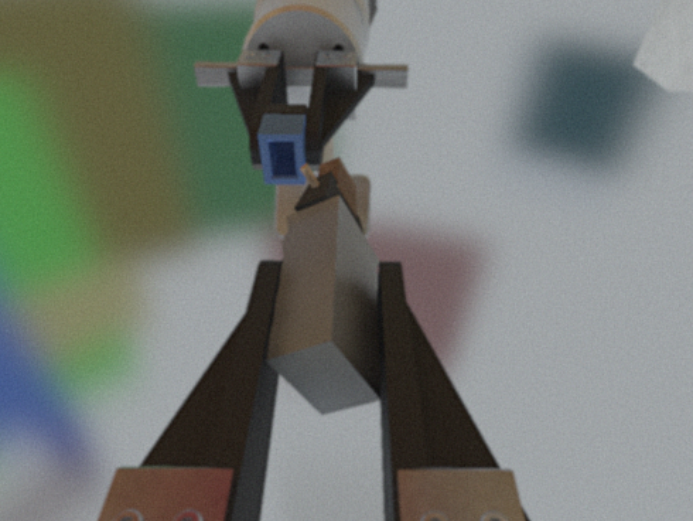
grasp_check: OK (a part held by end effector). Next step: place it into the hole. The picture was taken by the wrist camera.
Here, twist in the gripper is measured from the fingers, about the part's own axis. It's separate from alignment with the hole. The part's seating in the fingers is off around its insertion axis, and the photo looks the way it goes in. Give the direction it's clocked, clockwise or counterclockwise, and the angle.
counterclockwise, 26.4°

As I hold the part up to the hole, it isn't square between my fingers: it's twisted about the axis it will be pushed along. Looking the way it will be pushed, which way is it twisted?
Counterclockwise

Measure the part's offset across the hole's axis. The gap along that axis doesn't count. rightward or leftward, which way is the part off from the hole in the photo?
rightward

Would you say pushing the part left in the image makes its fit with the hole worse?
No

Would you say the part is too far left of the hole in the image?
No

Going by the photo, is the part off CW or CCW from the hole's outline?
It's off 26.4° CCW.

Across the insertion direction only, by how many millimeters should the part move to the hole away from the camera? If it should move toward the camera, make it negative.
+8 mm

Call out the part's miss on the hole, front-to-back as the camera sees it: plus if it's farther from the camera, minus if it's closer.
-8 mm

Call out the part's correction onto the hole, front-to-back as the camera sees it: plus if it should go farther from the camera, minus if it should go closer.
+8 mm
